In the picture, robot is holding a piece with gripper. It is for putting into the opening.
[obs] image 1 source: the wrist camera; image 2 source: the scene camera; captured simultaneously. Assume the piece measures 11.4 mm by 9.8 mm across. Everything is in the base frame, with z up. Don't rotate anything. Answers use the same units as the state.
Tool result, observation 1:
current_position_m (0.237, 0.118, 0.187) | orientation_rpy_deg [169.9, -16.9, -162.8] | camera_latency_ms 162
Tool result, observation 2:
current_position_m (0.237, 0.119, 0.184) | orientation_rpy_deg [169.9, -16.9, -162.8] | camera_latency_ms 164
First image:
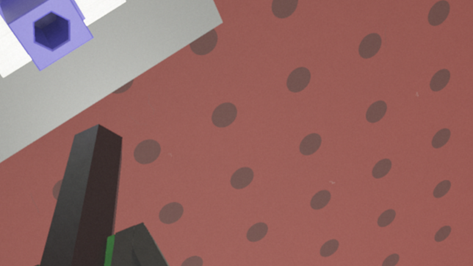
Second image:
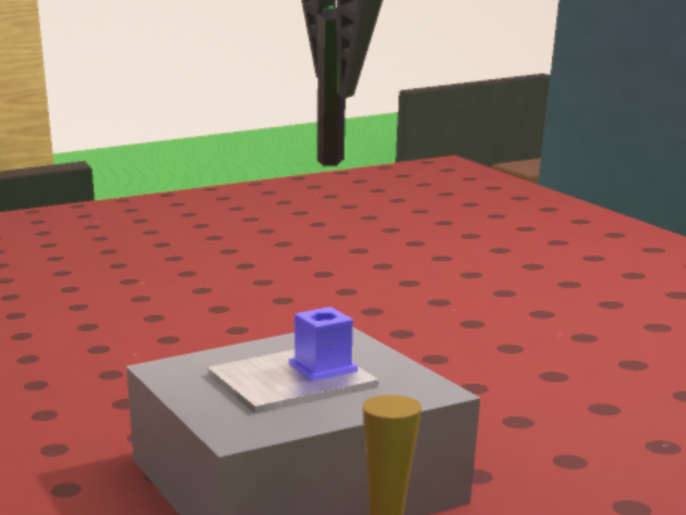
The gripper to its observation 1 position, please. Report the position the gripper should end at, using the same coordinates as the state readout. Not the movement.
(0.237, 0.118, 0.187)
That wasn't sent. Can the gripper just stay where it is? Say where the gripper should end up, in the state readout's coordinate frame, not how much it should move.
(0.237, 0.119, 0.184)
